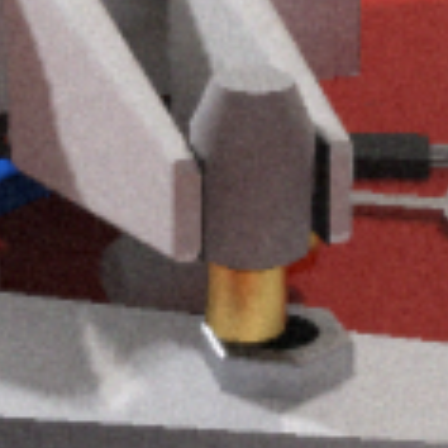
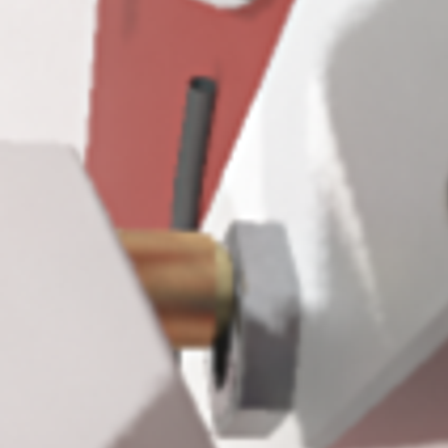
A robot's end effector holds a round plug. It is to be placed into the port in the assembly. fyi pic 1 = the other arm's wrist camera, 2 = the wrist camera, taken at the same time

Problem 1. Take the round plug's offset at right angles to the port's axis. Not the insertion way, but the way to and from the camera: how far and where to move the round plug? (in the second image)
3.1 mm farther from the camera
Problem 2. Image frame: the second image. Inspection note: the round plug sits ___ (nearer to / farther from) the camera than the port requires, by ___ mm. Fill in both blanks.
Nearer to, 3.1 mm
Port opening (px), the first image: (277, 331)
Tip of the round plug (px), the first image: (244, 333)
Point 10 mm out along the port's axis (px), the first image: (277, 266)
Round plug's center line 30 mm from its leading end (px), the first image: (251, 135)
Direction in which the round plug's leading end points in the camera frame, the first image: [-0.01, 0.94, 0.33]
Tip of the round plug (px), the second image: (226, 292)
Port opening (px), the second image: (221, 330)
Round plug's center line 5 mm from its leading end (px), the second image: (174, 290)
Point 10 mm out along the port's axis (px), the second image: (122, 326)
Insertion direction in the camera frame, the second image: [1.00, 0.04, 0.01]
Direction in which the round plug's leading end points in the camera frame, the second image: [1.00, 0.03, -0.03]
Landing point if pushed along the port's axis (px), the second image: (229, 292)
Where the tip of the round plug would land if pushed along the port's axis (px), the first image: (244, 335)
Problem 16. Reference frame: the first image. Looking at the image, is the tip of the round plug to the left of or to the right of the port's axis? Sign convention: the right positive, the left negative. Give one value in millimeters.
-4.7
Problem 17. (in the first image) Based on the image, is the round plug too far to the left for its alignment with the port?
Yes
